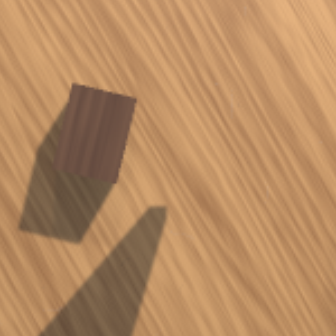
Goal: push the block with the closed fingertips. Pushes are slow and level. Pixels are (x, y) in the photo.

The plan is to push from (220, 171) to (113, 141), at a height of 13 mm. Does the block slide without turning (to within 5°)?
Yes
